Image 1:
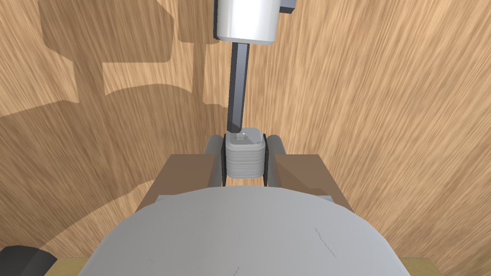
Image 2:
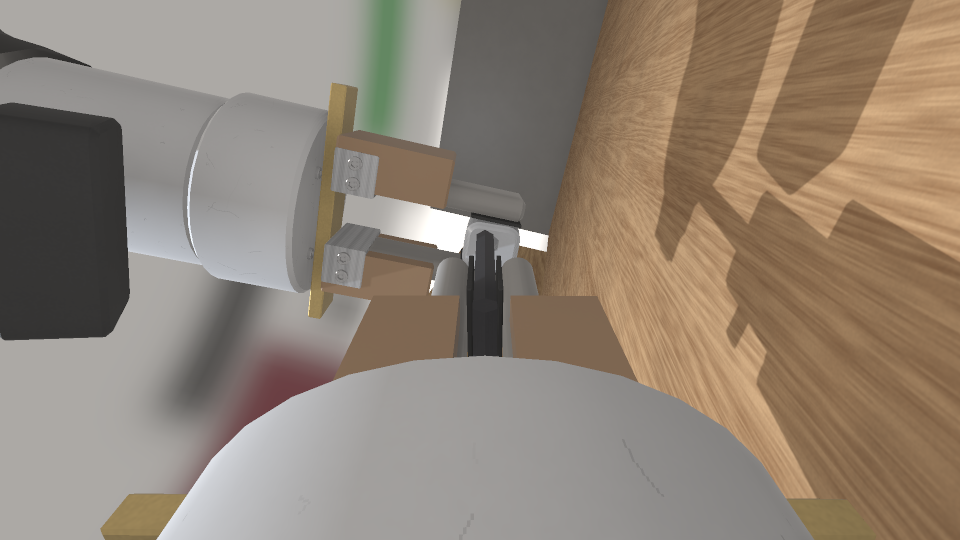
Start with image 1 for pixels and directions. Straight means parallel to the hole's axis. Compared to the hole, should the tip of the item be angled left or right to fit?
Right.
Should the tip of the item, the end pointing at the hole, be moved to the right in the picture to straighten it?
Yes
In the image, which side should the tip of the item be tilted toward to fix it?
Right
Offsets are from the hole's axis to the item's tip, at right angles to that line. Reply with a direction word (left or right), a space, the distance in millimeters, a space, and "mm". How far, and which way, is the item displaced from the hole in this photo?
left 3.4 mm
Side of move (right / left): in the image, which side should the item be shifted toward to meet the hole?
Right
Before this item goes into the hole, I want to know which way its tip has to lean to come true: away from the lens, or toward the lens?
Away from the lens
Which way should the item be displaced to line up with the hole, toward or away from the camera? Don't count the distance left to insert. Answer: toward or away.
away
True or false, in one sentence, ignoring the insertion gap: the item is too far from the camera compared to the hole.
False, it is not too far from the camera.
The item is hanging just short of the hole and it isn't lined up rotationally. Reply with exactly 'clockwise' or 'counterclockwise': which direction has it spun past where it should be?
counterclockwise
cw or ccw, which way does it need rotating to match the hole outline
cw
